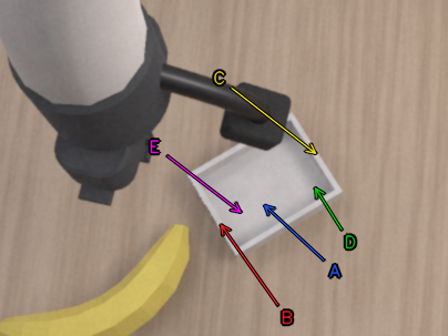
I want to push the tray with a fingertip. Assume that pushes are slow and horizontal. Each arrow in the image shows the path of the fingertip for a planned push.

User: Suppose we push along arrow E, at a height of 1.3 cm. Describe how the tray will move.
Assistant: It slides, and turns counterclockwise by about 35° (seen from above).
